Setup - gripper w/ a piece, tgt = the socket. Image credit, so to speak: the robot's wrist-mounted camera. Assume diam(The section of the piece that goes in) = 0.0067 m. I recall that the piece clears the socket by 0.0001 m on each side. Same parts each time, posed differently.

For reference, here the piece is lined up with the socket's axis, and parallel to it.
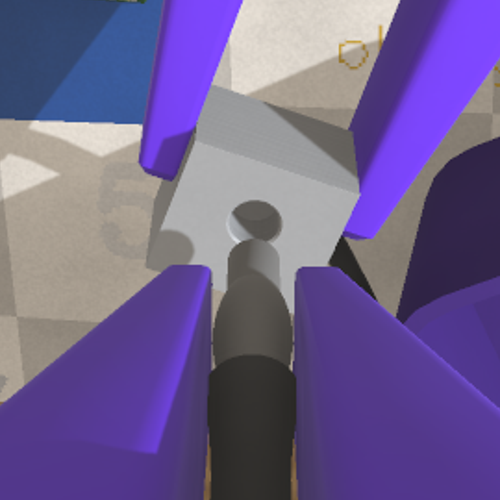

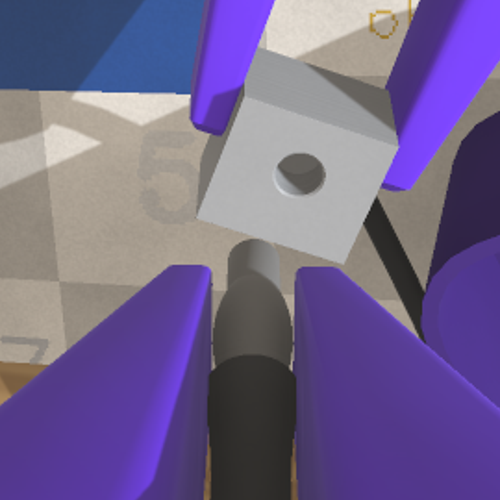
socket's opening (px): x=299, y=175
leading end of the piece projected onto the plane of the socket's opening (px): x=255, y=175

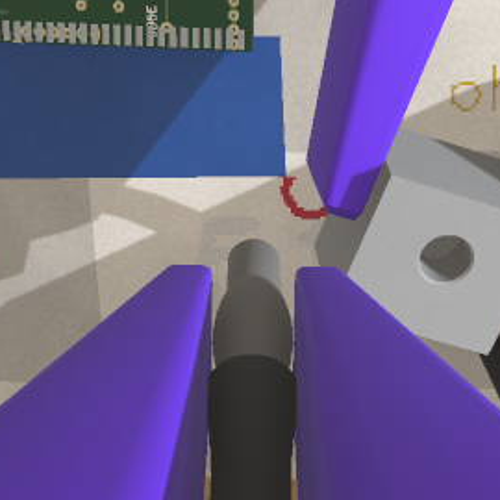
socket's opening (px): x=445, y=260
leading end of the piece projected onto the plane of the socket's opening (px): x=253, y=258

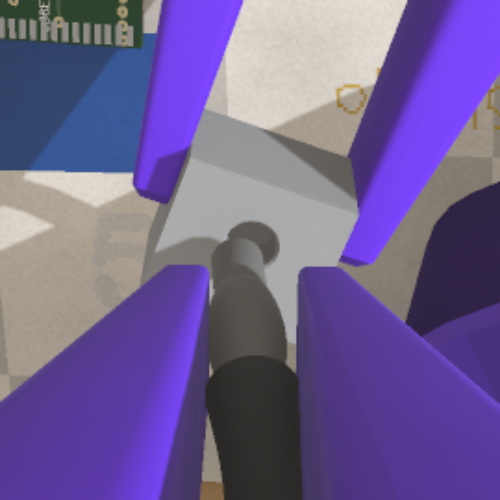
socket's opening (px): x=250, y=246
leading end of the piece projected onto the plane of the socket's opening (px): x=237, y=246

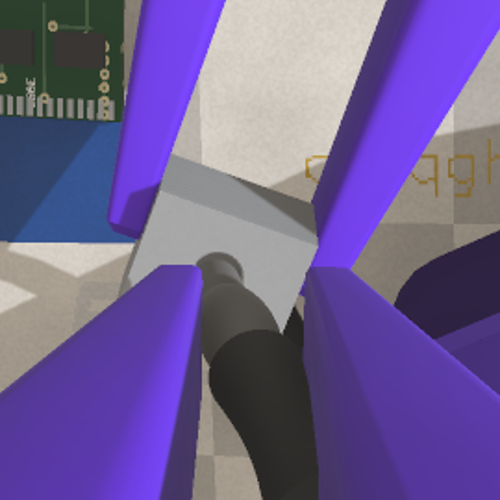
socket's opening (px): x=216, y=276
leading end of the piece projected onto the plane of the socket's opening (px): x=216, y=249

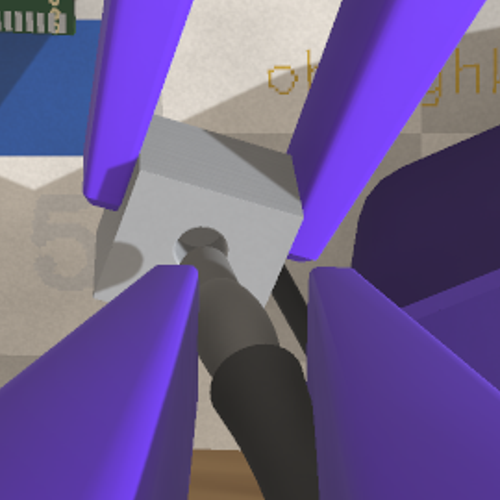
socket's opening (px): x=200, y=250
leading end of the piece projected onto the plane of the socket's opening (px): x=200, y=232

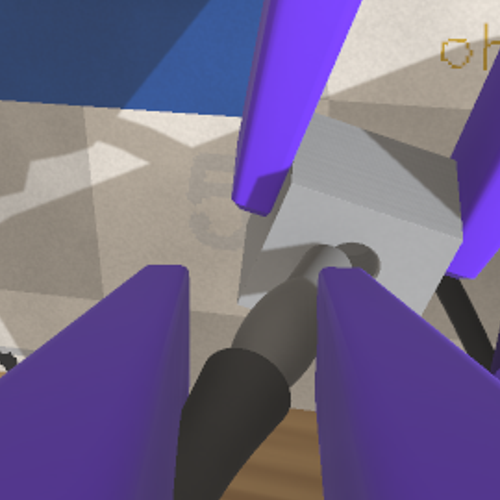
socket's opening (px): x=351, y=265
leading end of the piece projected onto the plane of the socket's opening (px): x=328, y=260

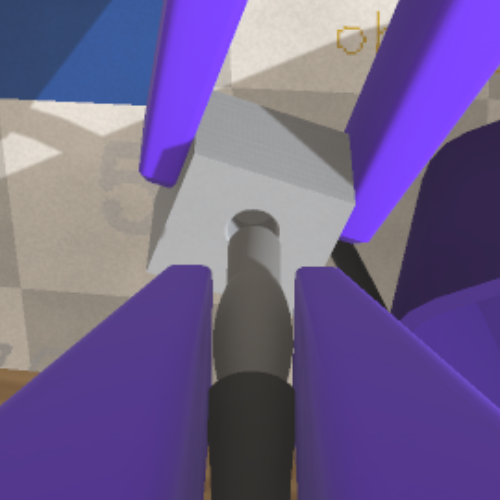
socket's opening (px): x=252, y=231
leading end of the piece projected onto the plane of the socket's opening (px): x=255, y=192
